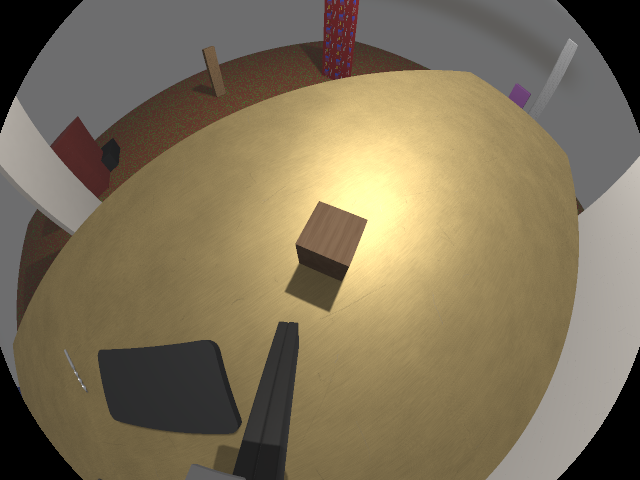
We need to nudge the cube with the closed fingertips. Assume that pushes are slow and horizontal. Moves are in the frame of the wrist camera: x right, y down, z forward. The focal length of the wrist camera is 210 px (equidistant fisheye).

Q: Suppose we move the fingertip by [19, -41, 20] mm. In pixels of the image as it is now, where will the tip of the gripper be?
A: [320, 264]

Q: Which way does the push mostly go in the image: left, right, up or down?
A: up

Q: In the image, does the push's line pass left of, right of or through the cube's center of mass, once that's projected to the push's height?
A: Through it

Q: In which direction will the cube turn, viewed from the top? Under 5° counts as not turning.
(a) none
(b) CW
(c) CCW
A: a
